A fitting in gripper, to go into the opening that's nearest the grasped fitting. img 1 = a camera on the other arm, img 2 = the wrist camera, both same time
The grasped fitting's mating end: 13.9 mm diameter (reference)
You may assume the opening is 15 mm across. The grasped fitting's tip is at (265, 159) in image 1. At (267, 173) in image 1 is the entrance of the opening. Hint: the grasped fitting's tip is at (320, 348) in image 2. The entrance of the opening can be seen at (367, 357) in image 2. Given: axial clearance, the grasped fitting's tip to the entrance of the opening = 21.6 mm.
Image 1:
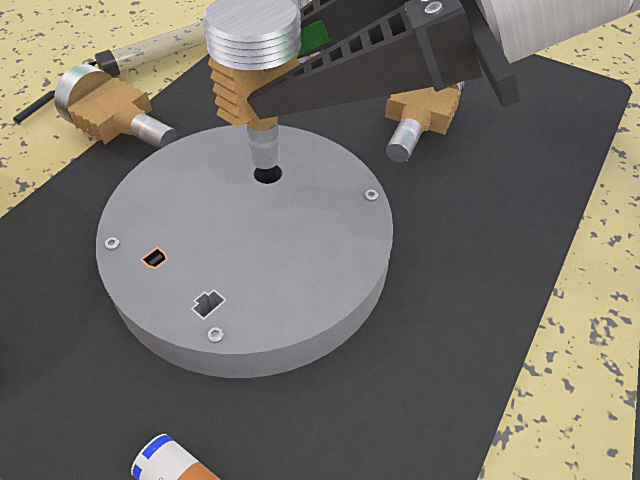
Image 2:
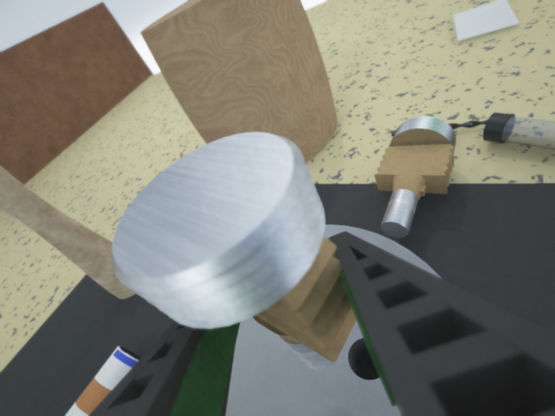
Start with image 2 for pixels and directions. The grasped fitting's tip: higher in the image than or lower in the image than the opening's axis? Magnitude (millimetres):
2.1 mm lower

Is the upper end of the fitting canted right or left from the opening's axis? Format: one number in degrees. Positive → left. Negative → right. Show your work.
Bottom at (320, 348)
50 mm back along its center line: (257, 266)
If it were straight, that would be at (251, 269)
The difference has a component of 6.4 px right
At about 4.12 px/mm, that's 6.4 / 4.12 = 1.6 mm
Its upper end leans asin(1.6 / 50) = 2° that way, so its bottom points left
=> -2

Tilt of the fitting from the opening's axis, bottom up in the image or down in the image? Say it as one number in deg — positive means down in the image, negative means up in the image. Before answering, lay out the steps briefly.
Bottom at (320, 348)
50 mm back along its center line: (257, 266)
If it were straight, that would be at (251, 269)
The difference has a component of 1.5 px up in the image
At about 3.76 px/mm, that's 1.5 / 3.76 = 0.4 mm
Its upper end leans asin(0.4 / 50) = 0° that way
=> 0

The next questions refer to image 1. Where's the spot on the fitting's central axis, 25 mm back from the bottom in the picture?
(261, 116)

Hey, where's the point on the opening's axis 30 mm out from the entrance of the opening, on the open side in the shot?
(263, 128)

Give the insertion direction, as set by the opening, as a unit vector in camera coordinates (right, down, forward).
[-0.01, 0.62, 0.79]

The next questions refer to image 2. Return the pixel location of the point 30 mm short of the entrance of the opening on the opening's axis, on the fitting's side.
(348, 325)

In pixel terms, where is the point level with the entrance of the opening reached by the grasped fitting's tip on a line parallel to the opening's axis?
(337, 368)

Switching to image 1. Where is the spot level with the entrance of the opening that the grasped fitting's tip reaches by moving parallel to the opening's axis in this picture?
(268, 190)

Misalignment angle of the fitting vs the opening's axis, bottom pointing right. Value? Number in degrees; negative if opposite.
0

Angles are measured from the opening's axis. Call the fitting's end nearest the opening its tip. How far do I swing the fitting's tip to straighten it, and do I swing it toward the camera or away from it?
2°, away from the camera

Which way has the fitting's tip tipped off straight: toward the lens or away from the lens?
Toward the lens, by 2°.
